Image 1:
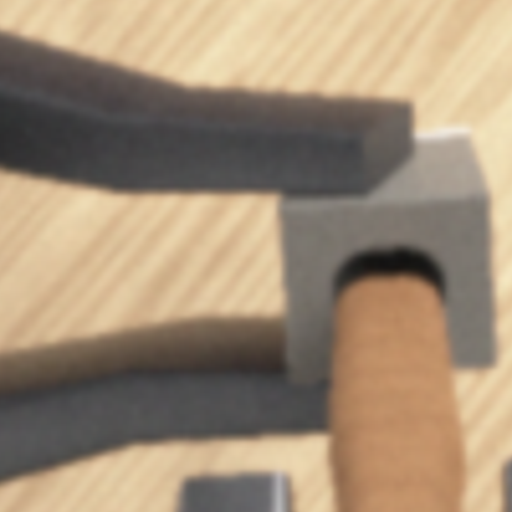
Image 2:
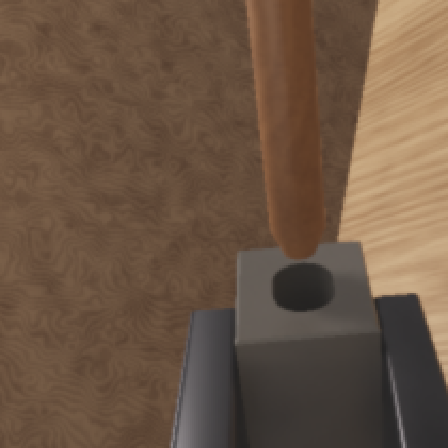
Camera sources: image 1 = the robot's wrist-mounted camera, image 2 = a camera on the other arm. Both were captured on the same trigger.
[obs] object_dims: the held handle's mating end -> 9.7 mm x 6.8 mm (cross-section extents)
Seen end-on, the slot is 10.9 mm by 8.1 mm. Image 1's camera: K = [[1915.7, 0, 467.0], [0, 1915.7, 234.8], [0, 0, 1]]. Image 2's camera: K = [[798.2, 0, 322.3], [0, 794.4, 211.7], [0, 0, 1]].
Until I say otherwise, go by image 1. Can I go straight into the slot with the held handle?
Yes. It's lined up and straight, so slide it straight in.
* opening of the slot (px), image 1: (389, 288)
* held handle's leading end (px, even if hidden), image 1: (388, 304)
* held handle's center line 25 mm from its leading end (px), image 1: (392, 381)
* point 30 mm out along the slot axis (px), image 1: (395, 377)
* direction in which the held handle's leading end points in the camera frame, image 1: [-0.05, -0.21, 0.98]
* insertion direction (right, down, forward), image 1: [-0.05, -0.21, 0.98]
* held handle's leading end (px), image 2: (299, 246)
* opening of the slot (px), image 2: (303, 286)
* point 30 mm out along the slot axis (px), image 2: (285, 68)
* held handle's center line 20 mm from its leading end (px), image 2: (287, 99)
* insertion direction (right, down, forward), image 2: [0.05, 0.86, 0.51]
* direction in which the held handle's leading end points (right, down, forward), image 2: [0.05, 0.86, 0.51]
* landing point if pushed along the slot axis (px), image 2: (302, 287)
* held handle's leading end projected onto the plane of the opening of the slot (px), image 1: (387, 288)
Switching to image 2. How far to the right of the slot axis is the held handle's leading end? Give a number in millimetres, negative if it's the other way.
-0.1
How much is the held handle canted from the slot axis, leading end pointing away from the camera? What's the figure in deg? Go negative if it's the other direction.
0
